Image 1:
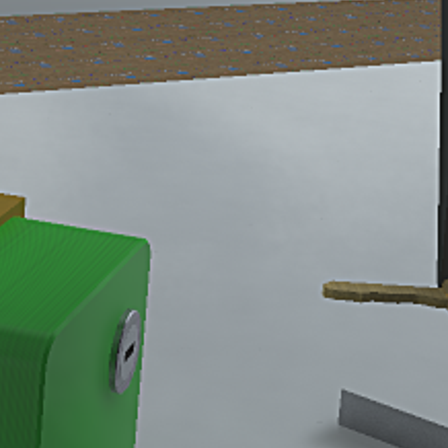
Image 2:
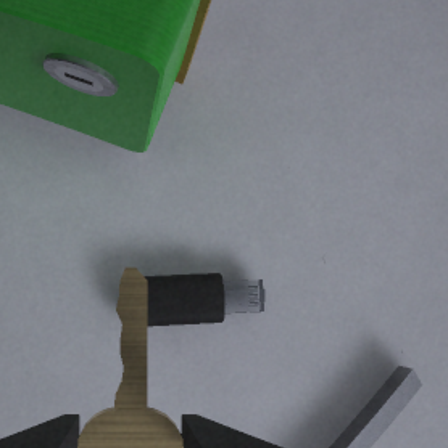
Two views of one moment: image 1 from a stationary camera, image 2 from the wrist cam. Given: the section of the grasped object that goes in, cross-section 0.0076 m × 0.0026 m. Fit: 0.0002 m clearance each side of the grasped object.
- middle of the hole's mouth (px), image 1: (129, 352)
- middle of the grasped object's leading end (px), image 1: (323, 290)
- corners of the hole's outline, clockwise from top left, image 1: (134, 340), (133, 351), (123, 363), (124, 352)
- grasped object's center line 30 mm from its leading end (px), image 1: (437, 298)
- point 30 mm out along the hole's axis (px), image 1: (248, 374)
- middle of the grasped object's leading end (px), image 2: (130, 267)
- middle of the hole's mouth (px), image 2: (78, 79)
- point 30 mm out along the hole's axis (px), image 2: (33, 184)
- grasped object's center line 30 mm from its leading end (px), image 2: (130, 400)
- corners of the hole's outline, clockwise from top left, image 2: (64, 72), (92, 82), (93, 86), (64, 76)
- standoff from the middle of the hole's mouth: 41.3 mm
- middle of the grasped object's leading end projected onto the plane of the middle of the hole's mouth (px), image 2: (194, 103)
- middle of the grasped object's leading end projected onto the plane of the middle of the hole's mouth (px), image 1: (166, 263)

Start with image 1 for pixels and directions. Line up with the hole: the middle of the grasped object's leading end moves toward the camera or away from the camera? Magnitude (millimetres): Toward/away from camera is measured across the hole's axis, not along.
toward, 22.8 mm

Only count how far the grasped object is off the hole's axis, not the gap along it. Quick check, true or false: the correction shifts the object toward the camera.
True

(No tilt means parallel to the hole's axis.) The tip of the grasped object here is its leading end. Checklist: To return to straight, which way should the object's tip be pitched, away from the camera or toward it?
The tip should be pitched 20° away from the camera.

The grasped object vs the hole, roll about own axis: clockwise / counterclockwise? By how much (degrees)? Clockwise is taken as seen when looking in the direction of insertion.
counterclockwise, 1°

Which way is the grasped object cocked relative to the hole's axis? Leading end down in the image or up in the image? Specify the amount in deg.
down, 6°

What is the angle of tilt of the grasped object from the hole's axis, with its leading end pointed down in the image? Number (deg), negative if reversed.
+6
